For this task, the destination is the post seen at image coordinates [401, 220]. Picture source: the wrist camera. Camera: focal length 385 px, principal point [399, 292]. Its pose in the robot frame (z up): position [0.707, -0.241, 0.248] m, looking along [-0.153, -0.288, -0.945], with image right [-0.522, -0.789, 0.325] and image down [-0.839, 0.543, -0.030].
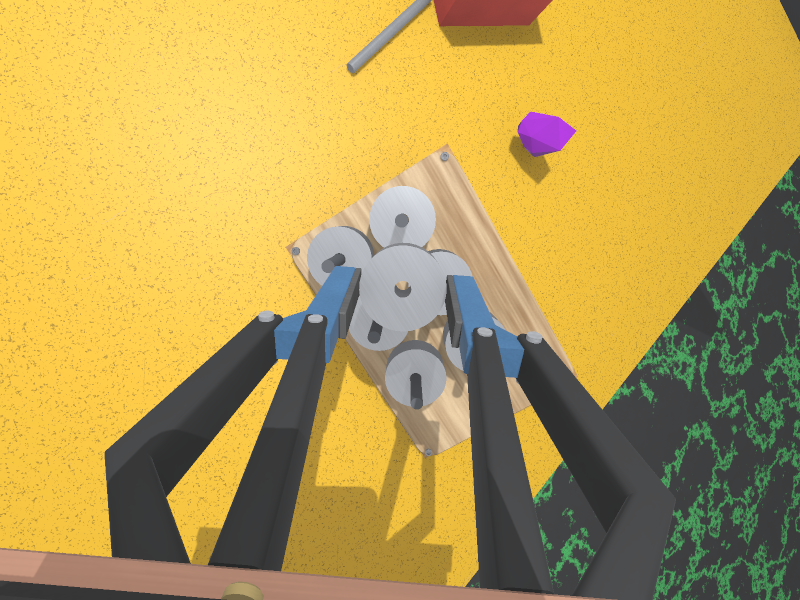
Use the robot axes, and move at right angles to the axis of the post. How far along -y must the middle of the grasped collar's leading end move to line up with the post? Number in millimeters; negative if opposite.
12.7
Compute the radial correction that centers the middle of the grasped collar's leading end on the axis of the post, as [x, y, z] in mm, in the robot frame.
[24.5, -12.7, 5.6]
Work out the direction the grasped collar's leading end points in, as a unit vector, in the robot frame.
[0.00, -0.40, -0.91]
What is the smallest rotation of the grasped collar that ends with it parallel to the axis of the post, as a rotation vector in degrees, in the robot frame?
[0, 0, 0]
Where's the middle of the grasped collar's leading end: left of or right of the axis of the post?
Right
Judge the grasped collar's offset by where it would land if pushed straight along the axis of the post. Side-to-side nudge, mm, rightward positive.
-1.0 mm
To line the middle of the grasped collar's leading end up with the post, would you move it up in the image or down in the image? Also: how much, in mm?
Up, 28.1 mm
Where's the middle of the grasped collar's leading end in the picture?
[403, 282]
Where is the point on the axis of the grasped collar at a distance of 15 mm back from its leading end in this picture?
[402, 288]
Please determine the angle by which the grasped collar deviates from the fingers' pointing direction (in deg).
14.4°
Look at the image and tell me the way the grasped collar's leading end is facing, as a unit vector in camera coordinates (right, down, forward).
[0.02, -0.19, 0.98]
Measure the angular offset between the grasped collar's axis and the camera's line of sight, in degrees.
9.5°
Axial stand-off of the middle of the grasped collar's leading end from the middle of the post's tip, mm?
Can't tell exactly when looking along the axis: about 4 to 23 mm. A look from the side would settle it.
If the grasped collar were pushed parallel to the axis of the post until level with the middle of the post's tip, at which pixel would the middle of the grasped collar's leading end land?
[403, 279]
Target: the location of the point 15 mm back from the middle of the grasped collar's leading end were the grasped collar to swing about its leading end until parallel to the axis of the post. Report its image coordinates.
[402, 288]
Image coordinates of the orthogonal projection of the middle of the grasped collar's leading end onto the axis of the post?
[401, 220]
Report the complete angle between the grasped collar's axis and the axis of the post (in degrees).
0.2°
